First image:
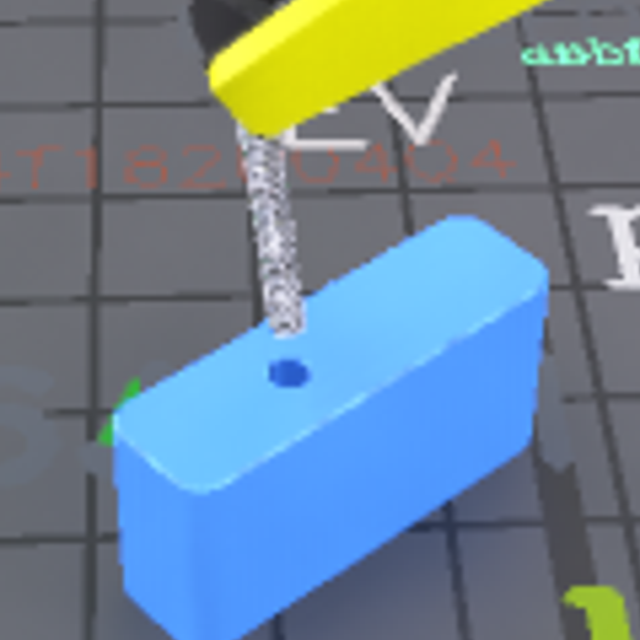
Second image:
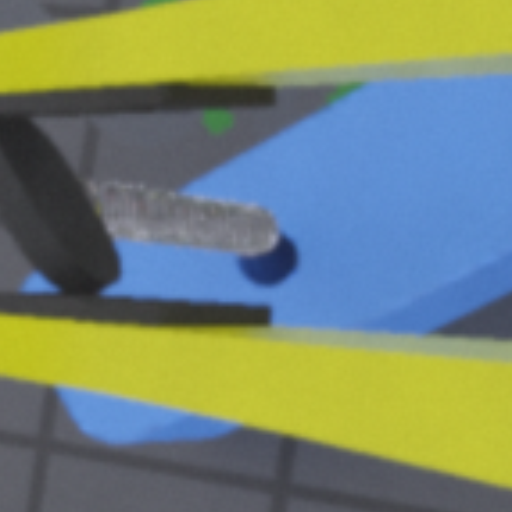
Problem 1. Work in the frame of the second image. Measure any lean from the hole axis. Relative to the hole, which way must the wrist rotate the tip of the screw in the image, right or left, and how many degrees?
Left, 7 degrees
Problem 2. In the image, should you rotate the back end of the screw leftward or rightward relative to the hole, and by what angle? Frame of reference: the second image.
Rightward, 7°
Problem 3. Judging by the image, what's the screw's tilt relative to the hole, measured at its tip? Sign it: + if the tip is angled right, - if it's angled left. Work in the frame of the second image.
7°
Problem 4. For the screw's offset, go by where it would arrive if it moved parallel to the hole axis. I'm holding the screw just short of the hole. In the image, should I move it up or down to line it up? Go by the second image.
down
